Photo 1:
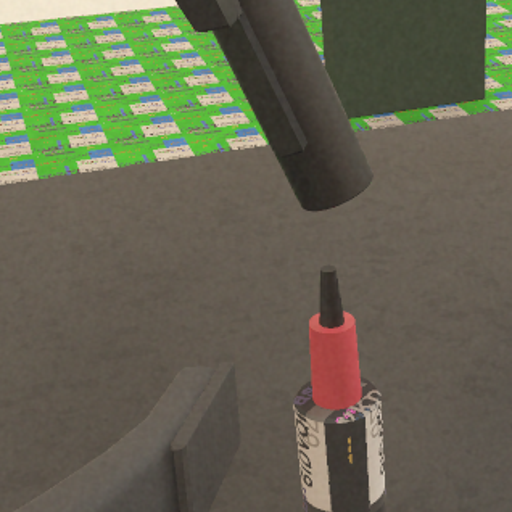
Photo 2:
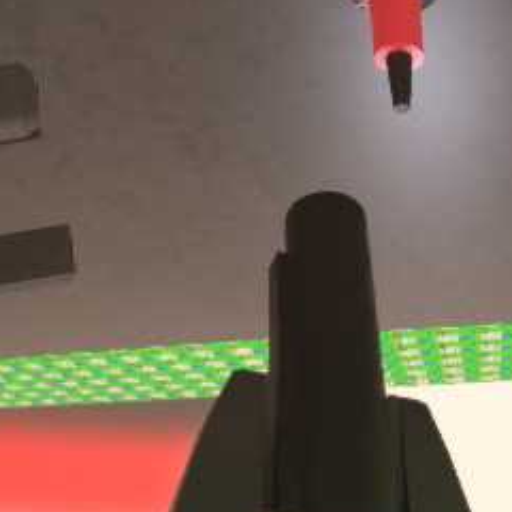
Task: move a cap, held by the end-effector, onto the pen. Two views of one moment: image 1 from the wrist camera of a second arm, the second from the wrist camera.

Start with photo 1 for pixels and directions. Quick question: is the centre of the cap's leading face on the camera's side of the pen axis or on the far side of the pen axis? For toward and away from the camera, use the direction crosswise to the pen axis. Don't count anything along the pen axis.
Camera's side
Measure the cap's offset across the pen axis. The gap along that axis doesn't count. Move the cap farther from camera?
Yes
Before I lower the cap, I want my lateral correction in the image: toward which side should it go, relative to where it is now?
The left.
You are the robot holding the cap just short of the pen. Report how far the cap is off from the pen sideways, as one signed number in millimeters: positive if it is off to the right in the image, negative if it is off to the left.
+3 mm
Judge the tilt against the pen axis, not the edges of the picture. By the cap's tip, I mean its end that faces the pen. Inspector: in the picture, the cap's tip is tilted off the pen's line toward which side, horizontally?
Right
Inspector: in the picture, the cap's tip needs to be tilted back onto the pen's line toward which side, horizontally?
Left
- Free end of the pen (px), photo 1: (328, 268)
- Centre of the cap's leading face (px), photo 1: (337, 190)
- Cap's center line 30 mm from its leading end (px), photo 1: (252, 14)
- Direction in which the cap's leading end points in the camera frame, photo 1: [0.36, 0.77, 0.53]
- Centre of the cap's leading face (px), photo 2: (325, 220)
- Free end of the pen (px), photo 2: (402, 109)
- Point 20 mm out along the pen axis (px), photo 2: (408, 214)
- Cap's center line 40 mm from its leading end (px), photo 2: (339, 439)
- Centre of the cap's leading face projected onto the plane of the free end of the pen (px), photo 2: (325, 113)
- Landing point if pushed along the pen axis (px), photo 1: (344, 301)
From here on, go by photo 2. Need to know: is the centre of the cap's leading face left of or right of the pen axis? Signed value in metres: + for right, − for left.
-0.013
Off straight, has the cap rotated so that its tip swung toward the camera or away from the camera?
Away from the camera
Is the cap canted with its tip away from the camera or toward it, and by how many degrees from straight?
Tip away from the camera, 21°
